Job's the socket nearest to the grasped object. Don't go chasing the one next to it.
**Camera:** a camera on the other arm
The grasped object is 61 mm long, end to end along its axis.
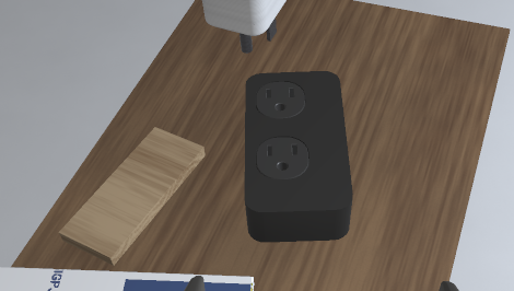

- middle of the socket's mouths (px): [282, 157]
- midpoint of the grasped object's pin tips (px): [253, 41]
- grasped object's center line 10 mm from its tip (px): [251, 21]
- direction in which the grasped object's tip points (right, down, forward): [0.06, 0.52, 0.85]
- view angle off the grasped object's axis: 51°
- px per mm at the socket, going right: 2.0
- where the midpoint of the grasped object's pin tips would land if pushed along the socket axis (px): [260, 154]
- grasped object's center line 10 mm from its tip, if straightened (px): [251, 20]
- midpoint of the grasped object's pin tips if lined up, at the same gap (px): [279, 43]

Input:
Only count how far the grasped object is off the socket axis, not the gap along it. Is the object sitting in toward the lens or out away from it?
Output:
out

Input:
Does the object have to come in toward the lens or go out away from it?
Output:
in

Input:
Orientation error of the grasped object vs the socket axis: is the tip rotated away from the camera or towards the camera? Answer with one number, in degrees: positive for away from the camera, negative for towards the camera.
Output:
+2

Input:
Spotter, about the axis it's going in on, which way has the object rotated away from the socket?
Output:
Clockwise

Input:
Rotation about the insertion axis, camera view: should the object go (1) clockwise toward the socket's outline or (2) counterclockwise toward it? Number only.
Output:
2
